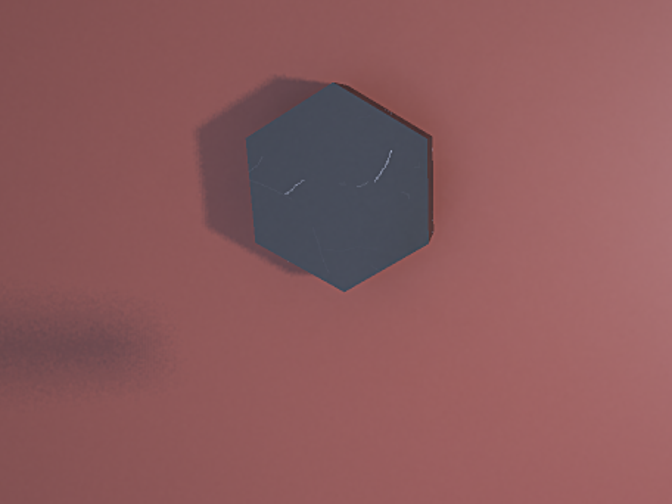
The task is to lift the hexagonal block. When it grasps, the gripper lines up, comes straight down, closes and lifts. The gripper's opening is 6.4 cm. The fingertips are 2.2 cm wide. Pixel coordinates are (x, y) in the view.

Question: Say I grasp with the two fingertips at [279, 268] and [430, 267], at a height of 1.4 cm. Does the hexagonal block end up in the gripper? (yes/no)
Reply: no
